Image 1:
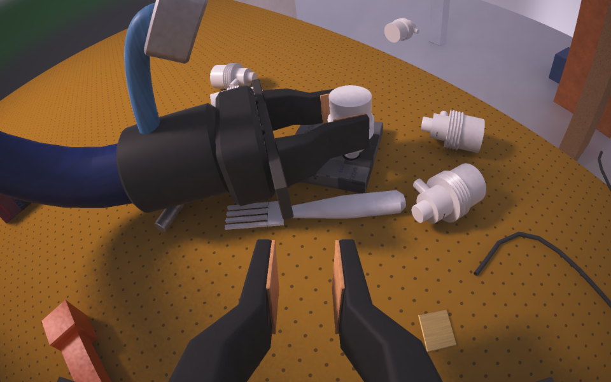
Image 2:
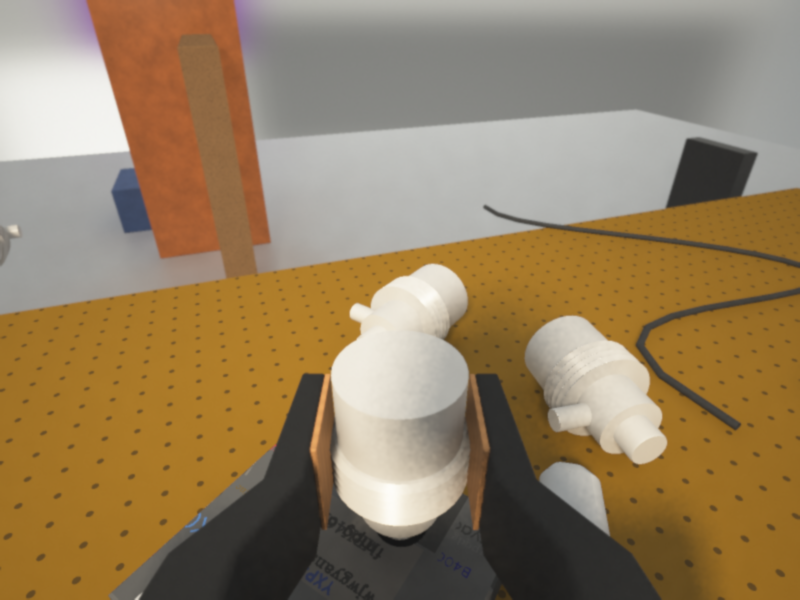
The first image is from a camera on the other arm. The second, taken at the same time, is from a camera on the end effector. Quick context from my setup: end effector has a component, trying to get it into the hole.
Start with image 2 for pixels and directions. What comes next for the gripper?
It's lined up and straight, so push it straight in.
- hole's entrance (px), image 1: (351, 154)
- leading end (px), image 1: (351, 153)
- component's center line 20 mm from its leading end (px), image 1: (351, 130)
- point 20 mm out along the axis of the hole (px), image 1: (350, 131)
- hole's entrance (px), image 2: (401, 521)
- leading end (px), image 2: (399, 519)
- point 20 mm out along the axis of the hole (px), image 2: (401, 465)
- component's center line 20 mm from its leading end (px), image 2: (399, 464)
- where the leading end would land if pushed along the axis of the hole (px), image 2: (399, 519)
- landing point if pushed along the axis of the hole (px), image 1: (351, 153)
